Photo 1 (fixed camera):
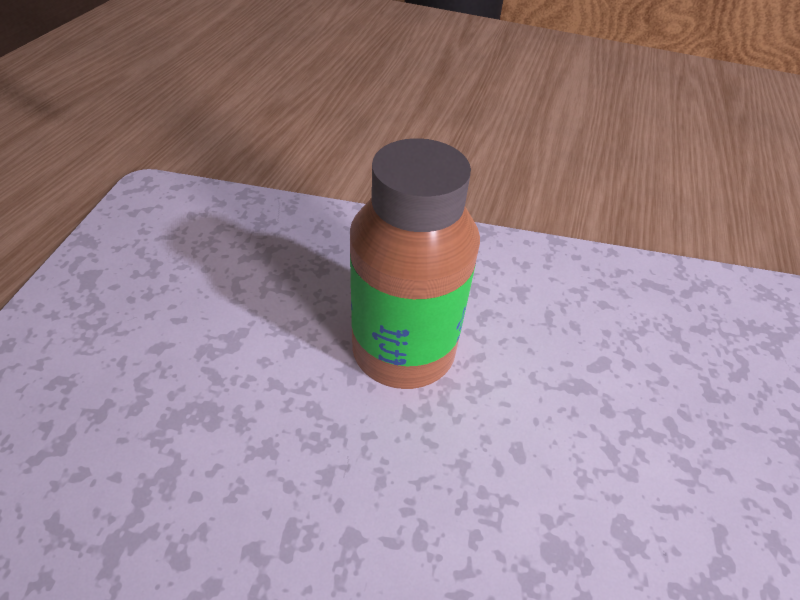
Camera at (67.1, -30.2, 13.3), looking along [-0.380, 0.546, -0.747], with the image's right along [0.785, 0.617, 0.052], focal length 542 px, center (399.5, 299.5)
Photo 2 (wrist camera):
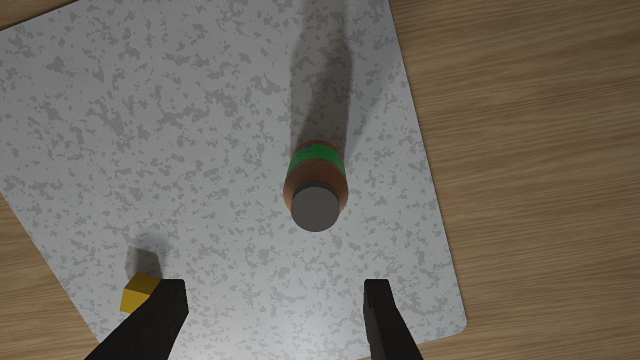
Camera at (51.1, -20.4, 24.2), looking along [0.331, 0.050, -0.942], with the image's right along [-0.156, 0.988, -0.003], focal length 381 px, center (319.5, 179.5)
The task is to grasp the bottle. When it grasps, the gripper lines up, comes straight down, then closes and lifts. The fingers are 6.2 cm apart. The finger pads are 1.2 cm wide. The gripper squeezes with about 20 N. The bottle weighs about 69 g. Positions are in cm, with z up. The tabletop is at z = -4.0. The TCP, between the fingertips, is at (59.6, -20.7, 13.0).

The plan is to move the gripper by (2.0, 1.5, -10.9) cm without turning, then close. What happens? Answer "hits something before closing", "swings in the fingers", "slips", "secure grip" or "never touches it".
slips

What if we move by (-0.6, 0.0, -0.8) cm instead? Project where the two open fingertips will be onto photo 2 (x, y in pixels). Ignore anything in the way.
(194, 270) and (364, 270)

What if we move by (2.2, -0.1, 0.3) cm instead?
(178, 351) and (349, 351)
